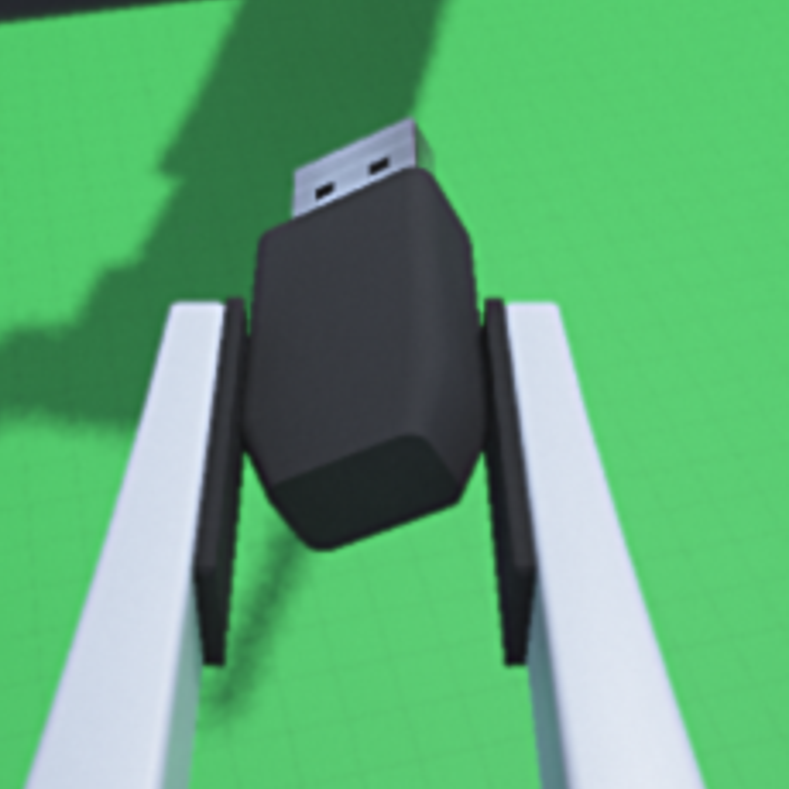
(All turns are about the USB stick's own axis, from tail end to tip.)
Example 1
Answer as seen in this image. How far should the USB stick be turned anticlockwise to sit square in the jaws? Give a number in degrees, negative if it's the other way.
-28
